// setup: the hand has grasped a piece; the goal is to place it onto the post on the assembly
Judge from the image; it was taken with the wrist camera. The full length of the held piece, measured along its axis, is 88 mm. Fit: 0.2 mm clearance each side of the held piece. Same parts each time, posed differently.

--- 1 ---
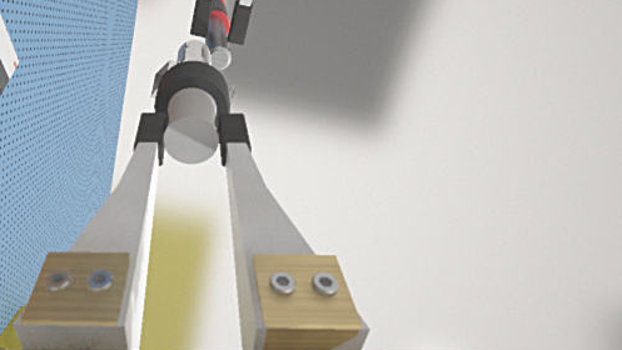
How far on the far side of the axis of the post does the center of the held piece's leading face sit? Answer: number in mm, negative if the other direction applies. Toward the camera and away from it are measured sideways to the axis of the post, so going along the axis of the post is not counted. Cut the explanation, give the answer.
-3.4
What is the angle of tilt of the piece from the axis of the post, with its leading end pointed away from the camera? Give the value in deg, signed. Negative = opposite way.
+1
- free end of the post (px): (218, 59)
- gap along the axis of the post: 1.2 mm

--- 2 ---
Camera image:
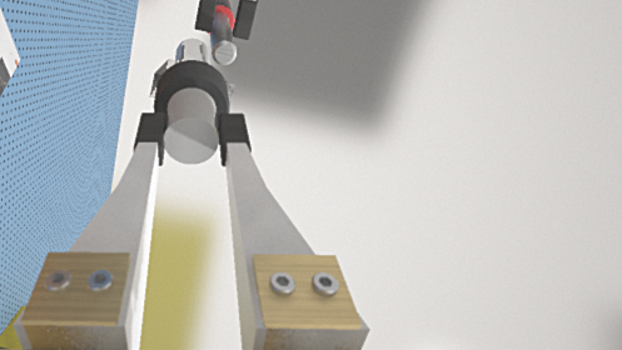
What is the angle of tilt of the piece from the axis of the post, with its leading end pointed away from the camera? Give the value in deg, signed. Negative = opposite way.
0
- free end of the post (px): (224, 54)
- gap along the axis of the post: 0.3 mm

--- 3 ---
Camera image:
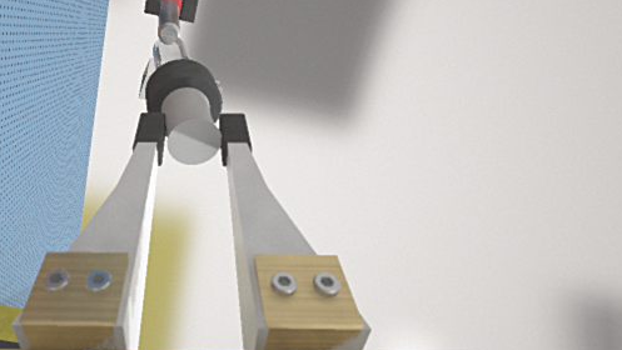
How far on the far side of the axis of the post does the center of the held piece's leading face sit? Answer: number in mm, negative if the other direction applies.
-0.1
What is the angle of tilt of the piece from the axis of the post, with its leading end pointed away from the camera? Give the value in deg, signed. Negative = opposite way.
-1
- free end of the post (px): (169, 34)
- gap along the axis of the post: 28.0 mm
